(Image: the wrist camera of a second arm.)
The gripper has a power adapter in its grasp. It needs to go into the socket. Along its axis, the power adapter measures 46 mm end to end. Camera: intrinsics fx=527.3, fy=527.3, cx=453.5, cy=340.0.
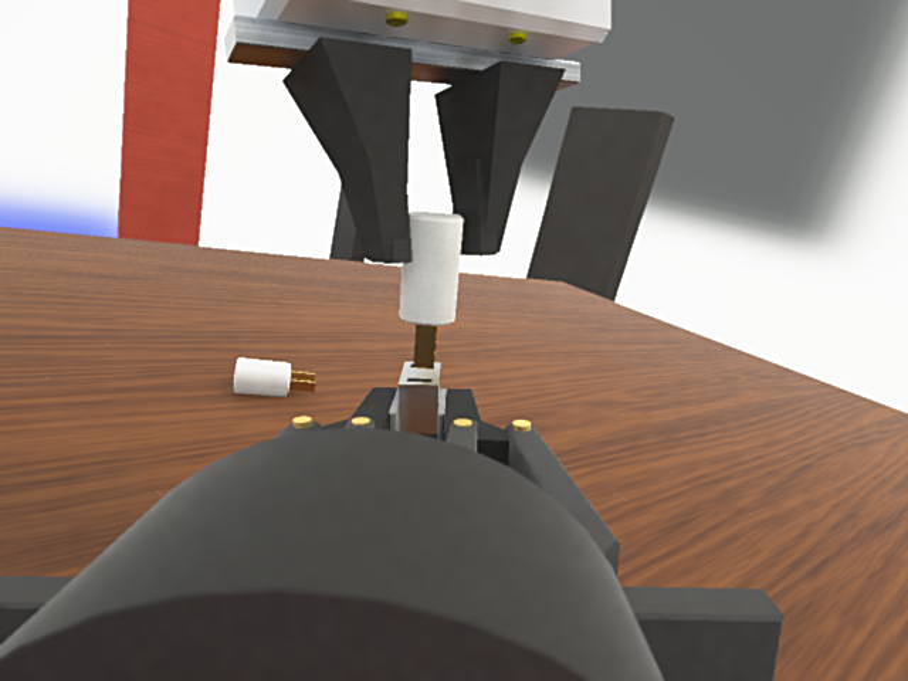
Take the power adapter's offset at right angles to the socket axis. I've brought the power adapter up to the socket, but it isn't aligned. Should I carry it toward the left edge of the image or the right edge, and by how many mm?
The left edge, 1.4 mm
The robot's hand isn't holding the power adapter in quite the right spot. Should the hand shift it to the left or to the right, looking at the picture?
It should shift it to the left.
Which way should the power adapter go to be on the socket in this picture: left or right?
left
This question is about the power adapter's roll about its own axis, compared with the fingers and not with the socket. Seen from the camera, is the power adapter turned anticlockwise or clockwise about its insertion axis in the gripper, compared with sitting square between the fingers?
Clockwise
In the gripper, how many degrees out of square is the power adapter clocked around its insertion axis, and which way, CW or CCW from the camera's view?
31° CW
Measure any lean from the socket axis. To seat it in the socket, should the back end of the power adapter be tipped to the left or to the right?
left
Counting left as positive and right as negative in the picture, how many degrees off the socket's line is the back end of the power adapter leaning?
-4°
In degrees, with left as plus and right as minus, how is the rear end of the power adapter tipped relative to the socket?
-4°
